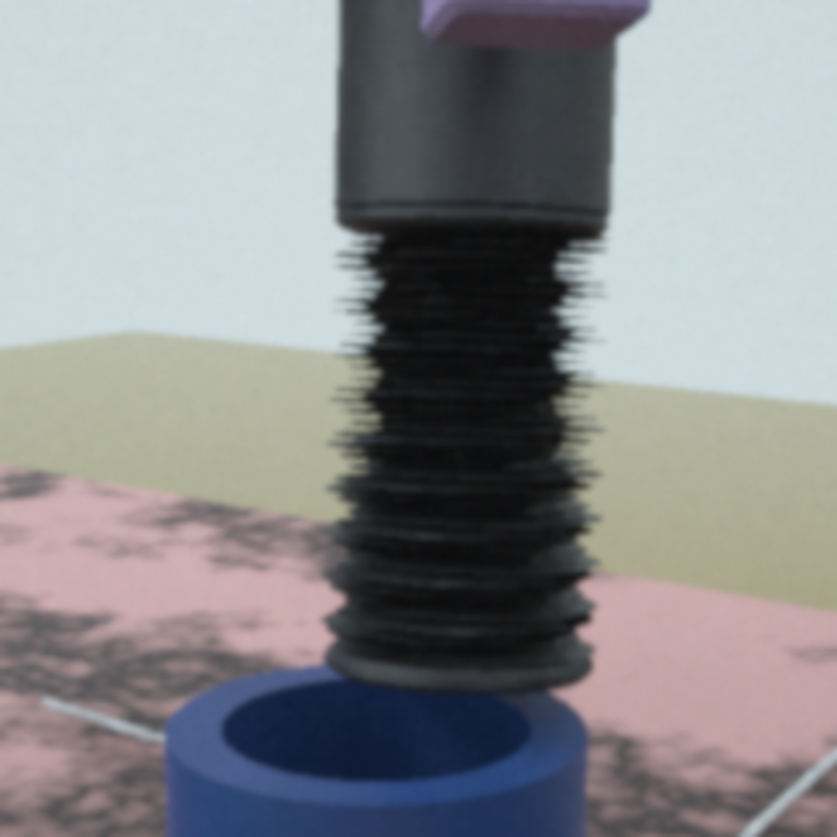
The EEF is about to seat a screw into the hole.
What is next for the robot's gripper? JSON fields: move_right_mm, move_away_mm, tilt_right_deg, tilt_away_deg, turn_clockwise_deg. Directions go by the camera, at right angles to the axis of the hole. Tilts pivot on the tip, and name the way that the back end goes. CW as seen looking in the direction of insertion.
{"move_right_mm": -4.6, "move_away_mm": -3.4, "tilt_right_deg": -1, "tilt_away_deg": -7, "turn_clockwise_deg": 0}
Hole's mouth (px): x=376, y=725
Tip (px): x=457, y=670
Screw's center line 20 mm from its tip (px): x=468, y=318
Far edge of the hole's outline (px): x=379, y=677
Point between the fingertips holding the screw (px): x=461, y=90
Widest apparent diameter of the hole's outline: 312 px
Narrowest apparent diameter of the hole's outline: 105 px
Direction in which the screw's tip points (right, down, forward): [-0.03, 1.00, 0.07]
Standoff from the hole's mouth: 2.2 mm
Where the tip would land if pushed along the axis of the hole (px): x=457, y=706
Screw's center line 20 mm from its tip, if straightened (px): x=460, y=320
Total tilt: 7 deg
